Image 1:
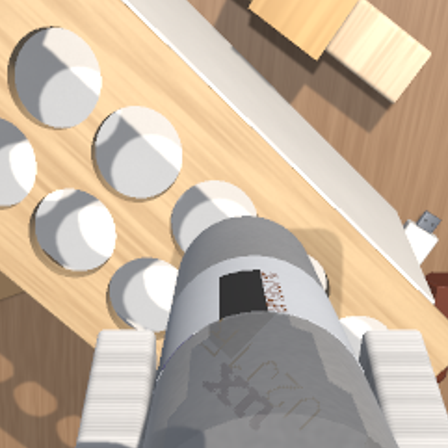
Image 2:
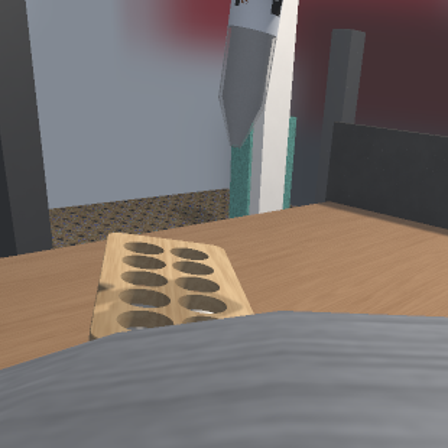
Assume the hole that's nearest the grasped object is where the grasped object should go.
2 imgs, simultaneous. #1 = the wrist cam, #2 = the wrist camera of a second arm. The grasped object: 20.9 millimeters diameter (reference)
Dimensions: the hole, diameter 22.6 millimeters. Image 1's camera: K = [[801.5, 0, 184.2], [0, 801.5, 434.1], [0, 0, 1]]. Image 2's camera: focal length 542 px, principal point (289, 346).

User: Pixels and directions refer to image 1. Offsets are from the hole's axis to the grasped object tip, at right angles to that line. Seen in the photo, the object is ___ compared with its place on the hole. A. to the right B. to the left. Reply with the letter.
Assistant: A
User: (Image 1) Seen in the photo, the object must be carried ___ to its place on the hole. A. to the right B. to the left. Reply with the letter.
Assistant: B
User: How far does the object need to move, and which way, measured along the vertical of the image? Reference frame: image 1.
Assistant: 6.6 mm toward the bottom
